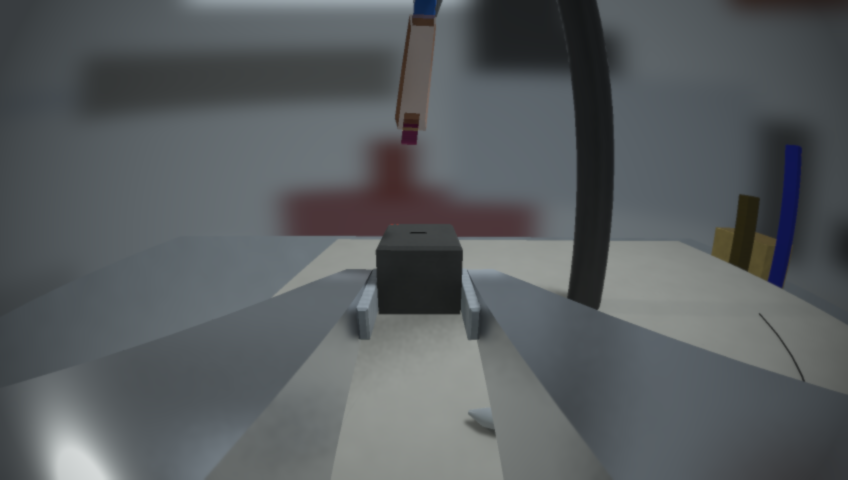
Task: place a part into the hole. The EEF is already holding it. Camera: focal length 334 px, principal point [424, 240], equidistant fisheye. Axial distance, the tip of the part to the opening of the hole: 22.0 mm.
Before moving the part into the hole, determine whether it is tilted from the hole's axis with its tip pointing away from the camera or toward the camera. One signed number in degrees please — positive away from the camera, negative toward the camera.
-18

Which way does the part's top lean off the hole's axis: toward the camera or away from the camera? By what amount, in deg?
away, 18°

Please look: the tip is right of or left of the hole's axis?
left

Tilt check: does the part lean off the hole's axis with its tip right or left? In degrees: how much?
left, 5°

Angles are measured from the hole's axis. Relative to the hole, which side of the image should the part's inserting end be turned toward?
Right

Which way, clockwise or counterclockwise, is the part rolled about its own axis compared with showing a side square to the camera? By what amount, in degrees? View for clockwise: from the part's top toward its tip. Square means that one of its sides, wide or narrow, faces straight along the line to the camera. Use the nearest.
Hard to tell from this view: probably between 20° clockwise and 10° counterclockwise. A closer look or another angle would help.

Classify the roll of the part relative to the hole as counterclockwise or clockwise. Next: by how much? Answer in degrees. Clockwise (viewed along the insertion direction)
Hard to tell from this view: somewhere between 25° clockwise and 5° counterclockwise. A closer look or another angle would help.
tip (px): [408, 144]
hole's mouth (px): [418, 232]
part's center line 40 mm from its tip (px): [423, 19]
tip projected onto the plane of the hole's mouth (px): [409, 232]
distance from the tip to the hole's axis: 2.2 mm
